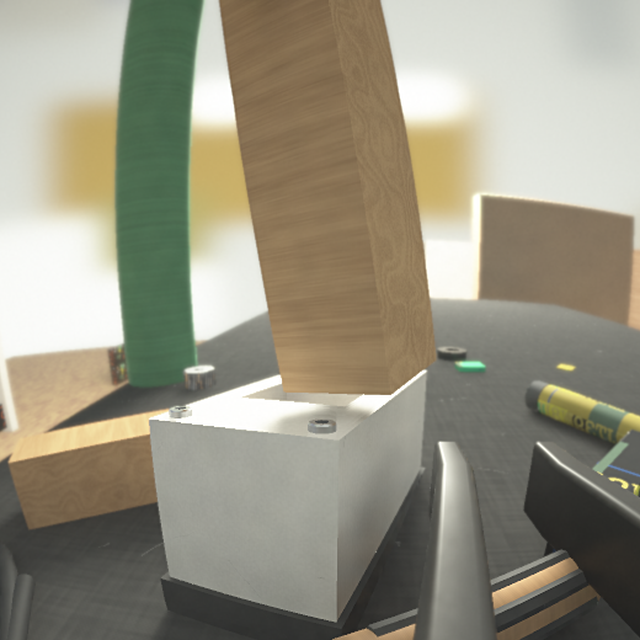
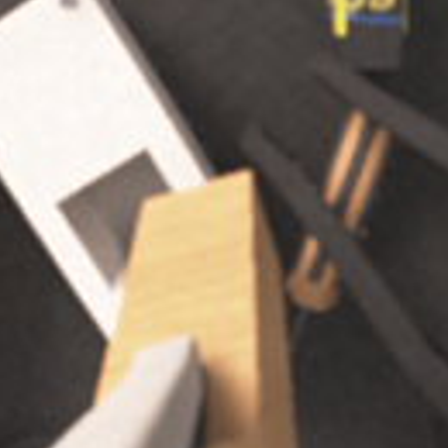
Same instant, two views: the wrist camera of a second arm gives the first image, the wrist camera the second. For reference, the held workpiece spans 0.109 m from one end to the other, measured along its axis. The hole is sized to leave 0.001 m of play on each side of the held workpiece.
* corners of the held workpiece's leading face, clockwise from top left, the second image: [145, 201], [249, 170], [279, 265], [180, 292]

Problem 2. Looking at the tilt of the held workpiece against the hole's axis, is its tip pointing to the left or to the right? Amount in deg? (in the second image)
right, 1°

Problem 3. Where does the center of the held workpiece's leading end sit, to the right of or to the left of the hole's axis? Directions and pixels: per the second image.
right
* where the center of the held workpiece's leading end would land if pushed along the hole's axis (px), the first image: [362, 406]
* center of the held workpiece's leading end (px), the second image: [213, 233]
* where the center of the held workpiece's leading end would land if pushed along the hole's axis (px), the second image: [213, 226]
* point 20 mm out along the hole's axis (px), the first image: [311, 322]

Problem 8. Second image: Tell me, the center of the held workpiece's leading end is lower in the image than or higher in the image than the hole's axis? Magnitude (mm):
lower, 2 mm

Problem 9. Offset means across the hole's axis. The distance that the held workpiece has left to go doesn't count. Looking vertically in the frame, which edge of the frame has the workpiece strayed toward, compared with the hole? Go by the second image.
The bottom edge
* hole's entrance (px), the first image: [311, 391]
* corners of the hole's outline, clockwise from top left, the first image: [239, 397], [286, 381], [375, 387], [344, 406]

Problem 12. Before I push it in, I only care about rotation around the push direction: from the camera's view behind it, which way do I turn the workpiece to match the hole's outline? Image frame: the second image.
Counterclockwise

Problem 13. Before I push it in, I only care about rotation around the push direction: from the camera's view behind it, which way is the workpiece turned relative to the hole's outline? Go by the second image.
Clockwise
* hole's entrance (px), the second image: [128, 221]
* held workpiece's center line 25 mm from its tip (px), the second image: [211, 276]
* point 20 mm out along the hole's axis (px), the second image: [121, 238]
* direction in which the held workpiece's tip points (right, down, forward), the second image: [0.03, -0.56, 0.83]
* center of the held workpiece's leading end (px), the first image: [363, 374]

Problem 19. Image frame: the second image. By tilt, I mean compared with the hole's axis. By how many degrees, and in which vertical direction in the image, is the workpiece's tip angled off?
12° up

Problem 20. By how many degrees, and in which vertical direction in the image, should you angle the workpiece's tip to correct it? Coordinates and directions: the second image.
12° down
